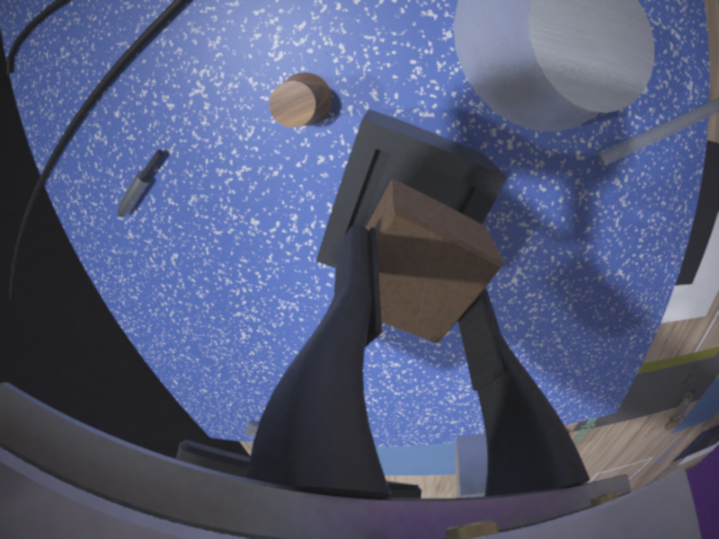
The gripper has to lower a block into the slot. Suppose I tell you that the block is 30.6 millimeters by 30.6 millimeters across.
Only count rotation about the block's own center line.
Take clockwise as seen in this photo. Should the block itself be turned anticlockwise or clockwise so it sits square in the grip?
clockwise
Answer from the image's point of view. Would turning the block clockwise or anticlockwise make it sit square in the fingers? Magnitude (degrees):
clockwise, 6°
